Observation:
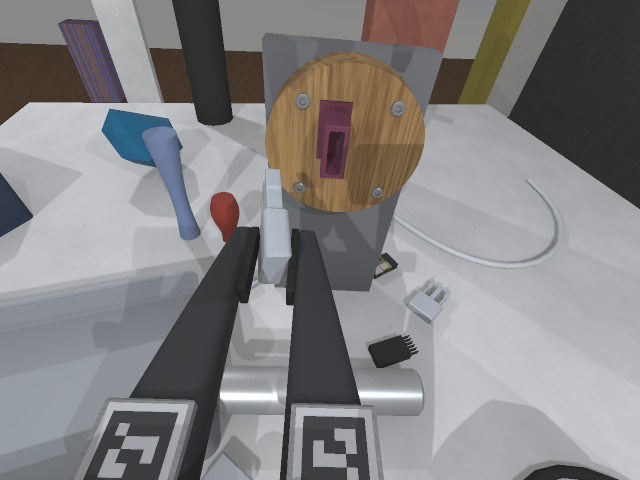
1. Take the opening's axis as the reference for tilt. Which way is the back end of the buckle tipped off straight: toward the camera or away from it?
The back end is tipped away from the camera.

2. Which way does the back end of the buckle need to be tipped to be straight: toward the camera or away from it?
The back end needs to be tipped toward the camera.

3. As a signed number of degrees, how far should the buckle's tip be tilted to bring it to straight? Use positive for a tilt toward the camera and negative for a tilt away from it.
-15°

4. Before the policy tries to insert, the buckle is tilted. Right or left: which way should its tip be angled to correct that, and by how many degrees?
Right, 9 degrees

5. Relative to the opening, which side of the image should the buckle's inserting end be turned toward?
Right

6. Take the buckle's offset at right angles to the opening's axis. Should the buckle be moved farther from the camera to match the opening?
No

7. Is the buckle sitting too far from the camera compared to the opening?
Yes

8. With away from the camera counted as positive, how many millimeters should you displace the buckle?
-7 mm

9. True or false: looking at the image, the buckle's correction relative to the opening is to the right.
True

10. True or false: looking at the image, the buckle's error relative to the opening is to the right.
False

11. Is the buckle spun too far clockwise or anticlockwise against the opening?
clockwise

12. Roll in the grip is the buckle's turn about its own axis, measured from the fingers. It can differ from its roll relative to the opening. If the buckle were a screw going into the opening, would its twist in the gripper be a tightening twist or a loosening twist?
It would be a tightening twist of 12 degrees.
